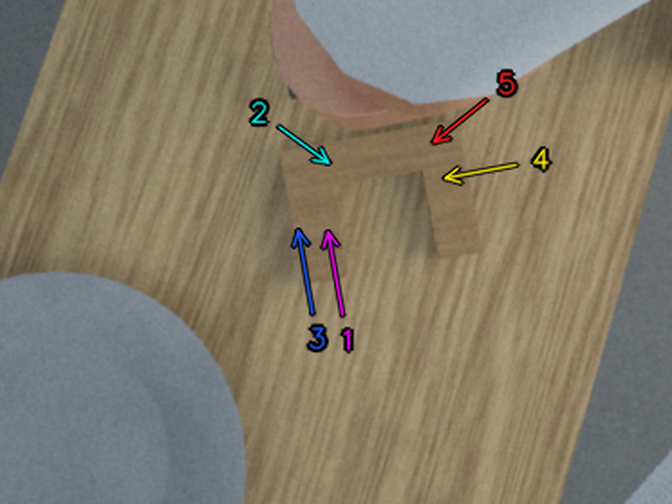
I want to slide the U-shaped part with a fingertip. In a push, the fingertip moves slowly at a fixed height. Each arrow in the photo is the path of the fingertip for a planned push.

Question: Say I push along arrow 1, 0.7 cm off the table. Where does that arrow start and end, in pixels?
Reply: From (342, 315) to (328, 232)

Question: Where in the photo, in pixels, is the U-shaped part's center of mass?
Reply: (378, 189)

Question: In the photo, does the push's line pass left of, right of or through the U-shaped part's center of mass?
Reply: Left of it

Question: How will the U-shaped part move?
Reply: It slides, and turns clockwise by about 20° (seen from above).
